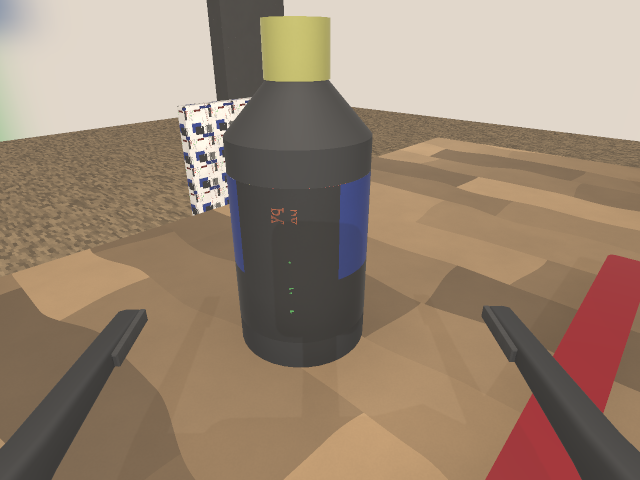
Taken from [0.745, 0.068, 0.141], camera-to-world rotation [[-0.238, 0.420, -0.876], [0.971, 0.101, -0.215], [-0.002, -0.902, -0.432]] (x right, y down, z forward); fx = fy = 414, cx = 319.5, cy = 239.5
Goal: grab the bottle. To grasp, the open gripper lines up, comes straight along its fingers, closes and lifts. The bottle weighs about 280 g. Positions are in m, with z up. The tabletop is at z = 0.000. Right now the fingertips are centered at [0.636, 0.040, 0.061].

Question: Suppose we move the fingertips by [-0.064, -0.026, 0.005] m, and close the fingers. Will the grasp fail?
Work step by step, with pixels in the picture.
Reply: Open fingertips: [179, 218] and [412, 216]
Their height above the table: 0.067 m
Way in: clear.
The fingers overlap it by 0.028 m from their tips.
Width at the pads: 0.064 m
Once gripped, the pads press on it about 10° from head-on.
Weight: about 280 g
Center of mass: [300, 223]
The pads can hold that.
Answer: No

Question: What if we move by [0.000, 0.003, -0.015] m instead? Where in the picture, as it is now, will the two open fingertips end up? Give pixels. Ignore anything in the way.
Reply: [162, 352] and [482, 348]

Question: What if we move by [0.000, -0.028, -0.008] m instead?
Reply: [80, 322] and [393, 319]

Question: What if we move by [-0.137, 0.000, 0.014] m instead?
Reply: [280, 163] and [461, 162]

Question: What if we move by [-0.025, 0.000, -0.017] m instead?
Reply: [193, 311] and [468, 308]

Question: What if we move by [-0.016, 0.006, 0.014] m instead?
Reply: [184, 257] and [502, 254]
